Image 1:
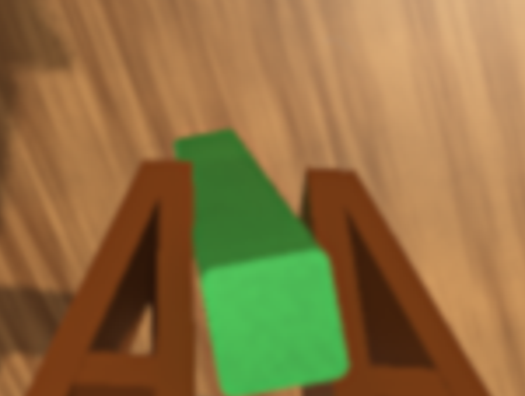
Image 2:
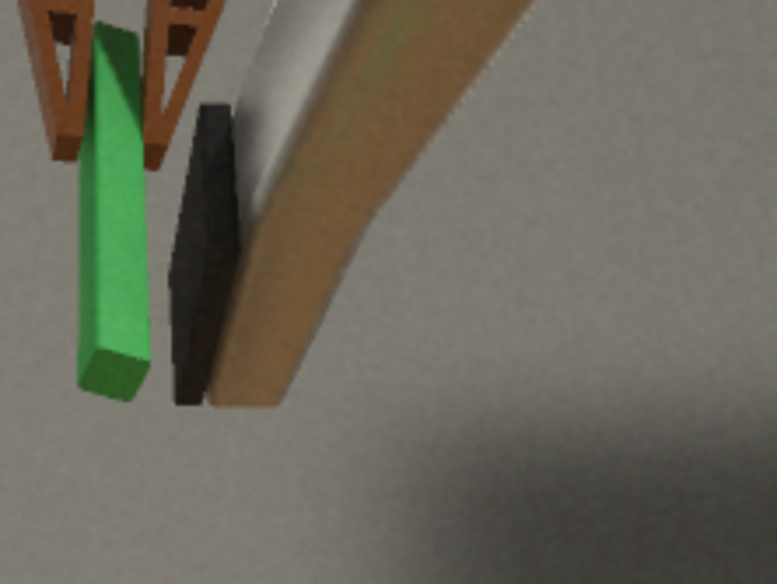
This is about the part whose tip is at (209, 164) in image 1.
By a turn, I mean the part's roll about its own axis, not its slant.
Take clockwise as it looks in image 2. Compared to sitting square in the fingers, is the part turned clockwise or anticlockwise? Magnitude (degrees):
clockwise, 13.8°
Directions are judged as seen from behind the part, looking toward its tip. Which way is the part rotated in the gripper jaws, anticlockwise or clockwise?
anticlockwise
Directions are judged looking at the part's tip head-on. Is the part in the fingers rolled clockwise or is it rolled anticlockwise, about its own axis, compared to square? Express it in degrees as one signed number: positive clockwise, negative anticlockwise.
+13.8
